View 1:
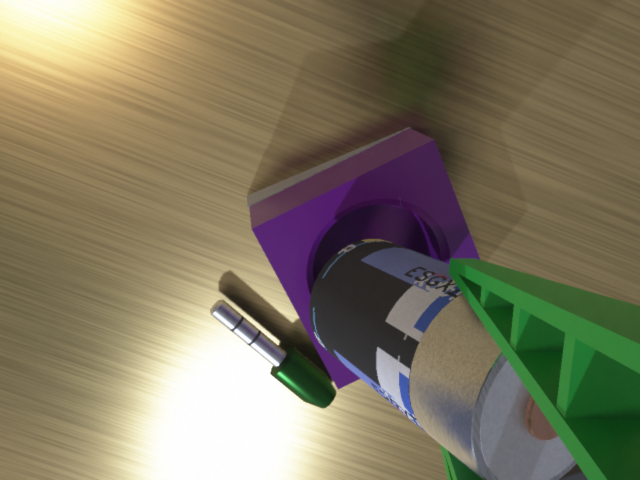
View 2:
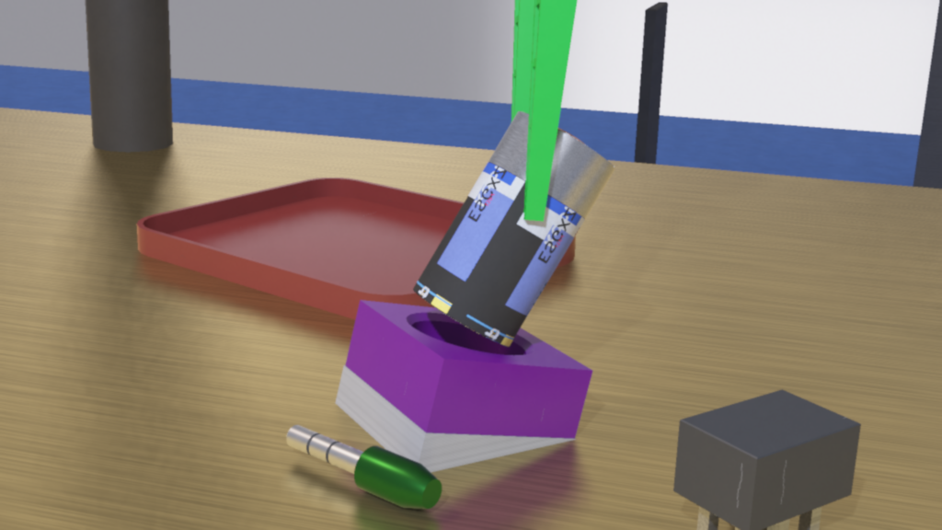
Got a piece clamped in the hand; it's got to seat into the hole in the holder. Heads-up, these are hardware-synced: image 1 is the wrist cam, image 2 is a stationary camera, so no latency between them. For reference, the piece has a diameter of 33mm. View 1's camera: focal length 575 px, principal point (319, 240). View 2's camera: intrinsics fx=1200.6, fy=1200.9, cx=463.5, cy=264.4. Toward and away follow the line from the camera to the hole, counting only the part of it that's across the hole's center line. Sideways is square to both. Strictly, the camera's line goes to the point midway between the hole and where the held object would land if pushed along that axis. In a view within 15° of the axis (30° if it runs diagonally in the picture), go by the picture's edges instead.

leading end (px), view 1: (365, 300)
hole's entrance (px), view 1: (379, 270)
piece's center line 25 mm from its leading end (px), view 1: (422, 332)
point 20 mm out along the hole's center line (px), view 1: (400, 301)
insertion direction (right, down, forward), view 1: [-0.14, -0.32, 0.94]
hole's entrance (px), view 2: (470, 333)
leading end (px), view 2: (460, 318)
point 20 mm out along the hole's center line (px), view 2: (486, 269)
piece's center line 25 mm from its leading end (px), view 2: (503, 245)
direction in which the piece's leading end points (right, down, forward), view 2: [-0.51, 0.86, 0.04]
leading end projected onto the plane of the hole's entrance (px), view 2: (456, 335)
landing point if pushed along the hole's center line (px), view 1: (361, 292)
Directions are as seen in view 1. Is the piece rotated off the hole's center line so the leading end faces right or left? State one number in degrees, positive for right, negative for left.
-18
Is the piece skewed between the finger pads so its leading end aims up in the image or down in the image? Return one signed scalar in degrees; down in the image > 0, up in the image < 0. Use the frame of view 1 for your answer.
0
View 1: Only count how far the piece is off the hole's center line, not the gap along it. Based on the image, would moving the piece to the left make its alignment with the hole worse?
Yes
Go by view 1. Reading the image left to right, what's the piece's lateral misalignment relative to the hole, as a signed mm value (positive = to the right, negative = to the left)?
-7.3 mm
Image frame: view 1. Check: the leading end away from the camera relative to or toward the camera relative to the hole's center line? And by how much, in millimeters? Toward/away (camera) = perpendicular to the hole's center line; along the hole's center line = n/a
2.9 mm away
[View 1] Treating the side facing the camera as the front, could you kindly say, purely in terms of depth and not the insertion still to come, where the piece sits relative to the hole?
Behind it
